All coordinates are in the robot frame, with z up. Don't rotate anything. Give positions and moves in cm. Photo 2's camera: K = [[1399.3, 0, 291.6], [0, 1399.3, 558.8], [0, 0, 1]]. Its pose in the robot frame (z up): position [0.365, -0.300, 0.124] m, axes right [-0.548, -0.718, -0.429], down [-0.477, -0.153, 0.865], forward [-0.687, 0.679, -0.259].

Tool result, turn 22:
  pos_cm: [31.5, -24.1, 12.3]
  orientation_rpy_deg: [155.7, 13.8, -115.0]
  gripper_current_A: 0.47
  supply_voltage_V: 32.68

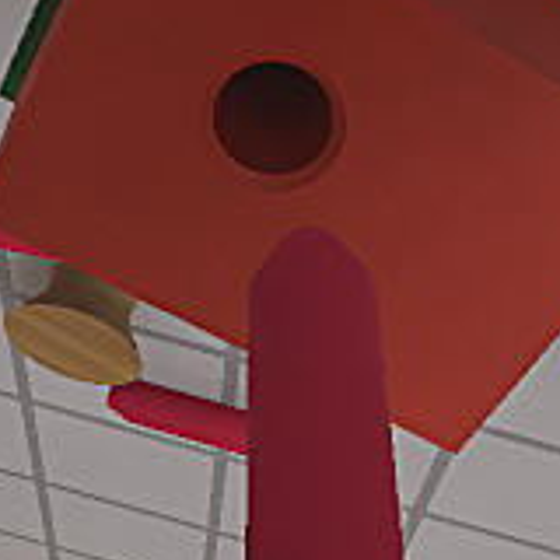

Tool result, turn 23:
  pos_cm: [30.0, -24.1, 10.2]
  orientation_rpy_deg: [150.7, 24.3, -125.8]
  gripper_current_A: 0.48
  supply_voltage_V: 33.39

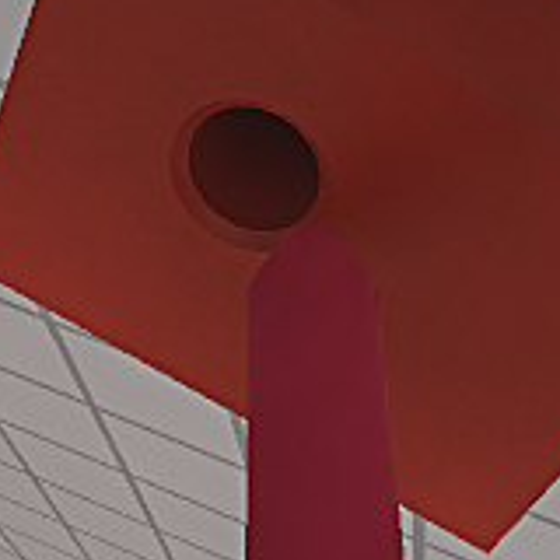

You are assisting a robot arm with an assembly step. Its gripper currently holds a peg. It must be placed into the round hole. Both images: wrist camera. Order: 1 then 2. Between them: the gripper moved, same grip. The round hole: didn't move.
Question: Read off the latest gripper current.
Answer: 0.48 A
